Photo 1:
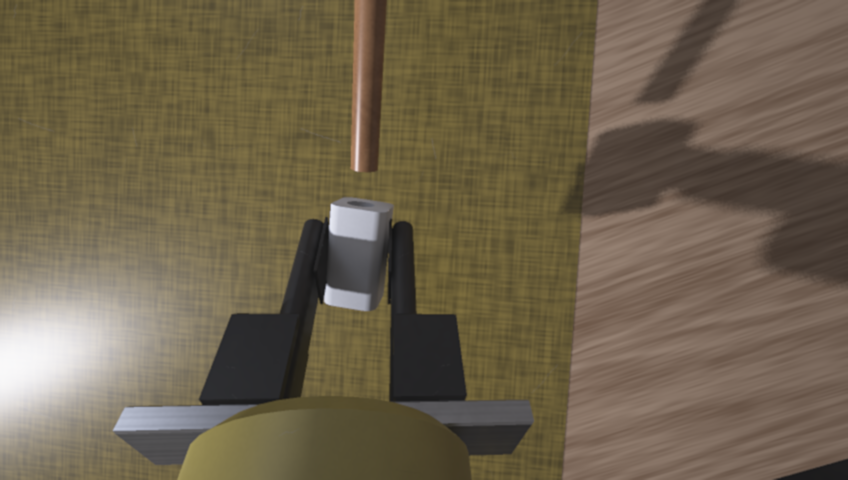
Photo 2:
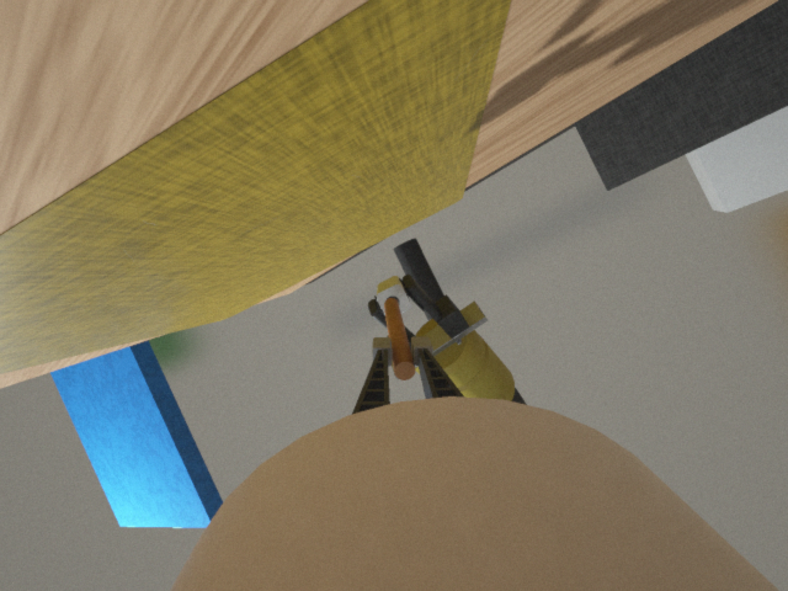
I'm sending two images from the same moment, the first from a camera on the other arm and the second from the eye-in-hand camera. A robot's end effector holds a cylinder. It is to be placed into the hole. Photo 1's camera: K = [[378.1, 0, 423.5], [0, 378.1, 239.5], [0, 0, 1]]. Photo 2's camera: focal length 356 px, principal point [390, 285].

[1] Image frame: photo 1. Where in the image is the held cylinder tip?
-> [364, 168]

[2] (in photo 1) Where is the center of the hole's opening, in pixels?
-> [360, 204]

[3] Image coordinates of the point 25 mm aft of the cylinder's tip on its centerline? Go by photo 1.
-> [367, 96]

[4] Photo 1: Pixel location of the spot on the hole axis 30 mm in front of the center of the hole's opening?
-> [368, 120]

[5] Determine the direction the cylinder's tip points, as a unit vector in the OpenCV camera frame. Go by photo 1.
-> [-0.10, 0.91, 0.39]

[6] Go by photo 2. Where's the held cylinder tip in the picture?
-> [391, 304]

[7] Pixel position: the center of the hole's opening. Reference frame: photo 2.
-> [392, 302]

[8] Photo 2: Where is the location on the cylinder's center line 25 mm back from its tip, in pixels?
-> [394, 320]

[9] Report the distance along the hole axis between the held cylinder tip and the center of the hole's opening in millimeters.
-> 12.8 mm

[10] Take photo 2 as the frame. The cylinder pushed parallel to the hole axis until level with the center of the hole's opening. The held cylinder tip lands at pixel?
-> [390, 300]

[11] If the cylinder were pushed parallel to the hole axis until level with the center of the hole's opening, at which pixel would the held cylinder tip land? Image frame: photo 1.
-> [361, 202]

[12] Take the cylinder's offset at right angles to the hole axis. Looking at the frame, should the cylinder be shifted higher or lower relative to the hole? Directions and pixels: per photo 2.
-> Lower

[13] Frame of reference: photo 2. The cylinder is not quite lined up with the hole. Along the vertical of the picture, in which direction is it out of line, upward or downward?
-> Upward

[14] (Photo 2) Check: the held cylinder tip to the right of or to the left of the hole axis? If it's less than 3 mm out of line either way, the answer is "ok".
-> ok

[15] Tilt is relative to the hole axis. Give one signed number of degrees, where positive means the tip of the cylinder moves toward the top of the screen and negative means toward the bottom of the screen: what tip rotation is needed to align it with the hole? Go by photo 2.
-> -7.9

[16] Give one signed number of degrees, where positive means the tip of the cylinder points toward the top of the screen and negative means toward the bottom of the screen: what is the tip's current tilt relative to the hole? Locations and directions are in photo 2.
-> 7.9

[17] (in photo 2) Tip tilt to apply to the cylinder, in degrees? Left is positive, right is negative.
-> -2.9°

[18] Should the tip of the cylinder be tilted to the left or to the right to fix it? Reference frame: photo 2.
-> The tip should be tilted to the right.
